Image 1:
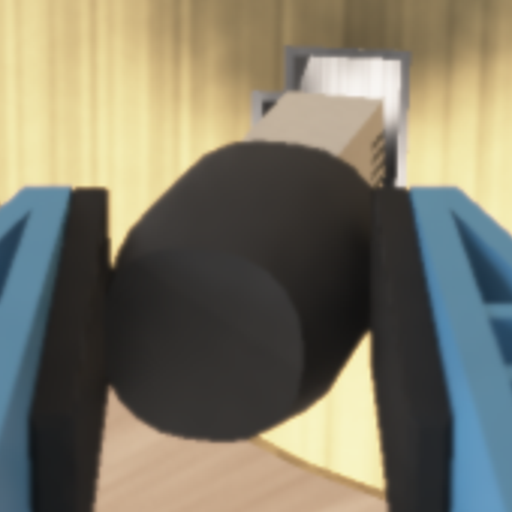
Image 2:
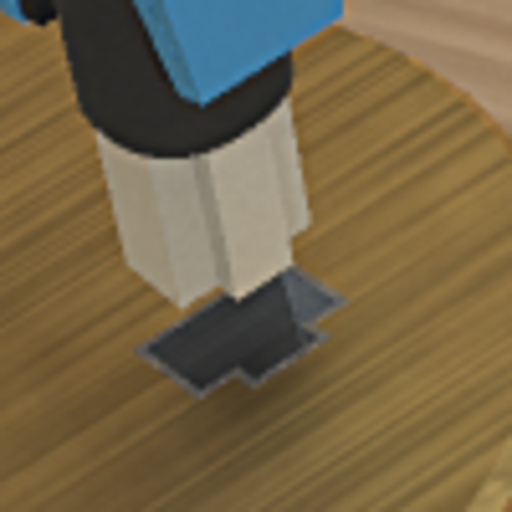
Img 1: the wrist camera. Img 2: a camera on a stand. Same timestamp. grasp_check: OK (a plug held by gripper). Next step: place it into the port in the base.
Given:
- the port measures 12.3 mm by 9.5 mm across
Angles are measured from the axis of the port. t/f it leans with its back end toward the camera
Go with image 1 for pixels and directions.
false

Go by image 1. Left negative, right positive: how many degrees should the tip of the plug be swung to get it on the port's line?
-8°

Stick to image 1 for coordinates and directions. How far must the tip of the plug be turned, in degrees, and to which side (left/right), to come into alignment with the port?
8 degrees, left
